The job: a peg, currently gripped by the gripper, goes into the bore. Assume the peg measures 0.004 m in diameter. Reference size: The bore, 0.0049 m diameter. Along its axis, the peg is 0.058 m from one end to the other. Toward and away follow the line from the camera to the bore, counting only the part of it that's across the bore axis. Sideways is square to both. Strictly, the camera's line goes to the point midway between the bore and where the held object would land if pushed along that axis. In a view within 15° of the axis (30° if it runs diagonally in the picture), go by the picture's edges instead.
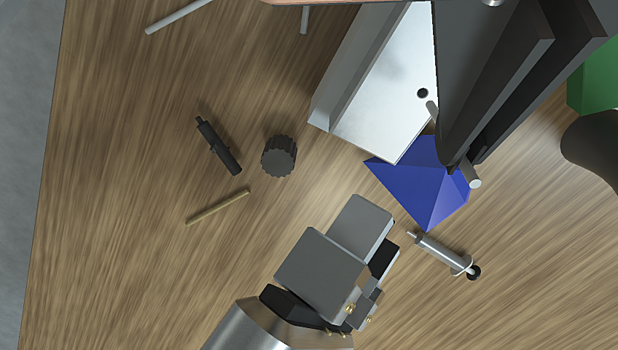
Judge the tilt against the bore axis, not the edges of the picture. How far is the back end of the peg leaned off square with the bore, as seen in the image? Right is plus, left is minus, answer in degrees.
2°
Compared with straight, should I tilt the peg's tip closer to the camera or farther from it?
Farther from the camera.
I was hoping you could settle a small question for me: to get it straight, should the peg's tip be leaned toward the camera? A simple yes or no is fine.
No
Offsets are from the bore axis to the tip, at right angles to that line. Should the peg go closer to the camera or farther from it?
Farther
